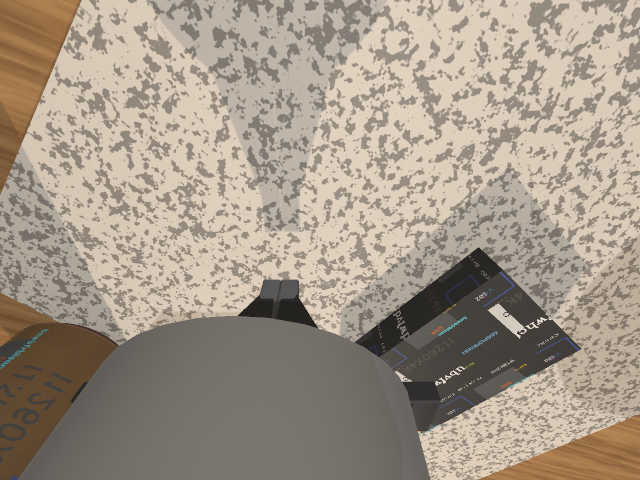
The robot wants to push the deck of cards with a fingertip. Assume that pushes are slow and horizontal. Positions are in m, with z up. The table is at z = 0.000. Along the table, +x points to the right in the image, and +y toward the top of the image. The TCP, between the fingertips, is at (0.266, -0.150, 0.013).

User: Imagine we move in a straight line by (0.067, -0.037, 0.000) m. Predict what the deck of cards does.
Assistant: It slides along with almost no turn.

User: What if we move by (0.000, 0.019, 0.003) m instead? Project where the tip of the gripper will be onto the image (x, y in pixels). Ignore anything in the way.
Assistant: (277, 251)

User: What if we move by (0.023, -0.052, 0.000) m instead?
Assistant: (330, 365)

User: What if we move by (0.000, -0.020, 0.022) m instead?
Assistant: (279, 359)
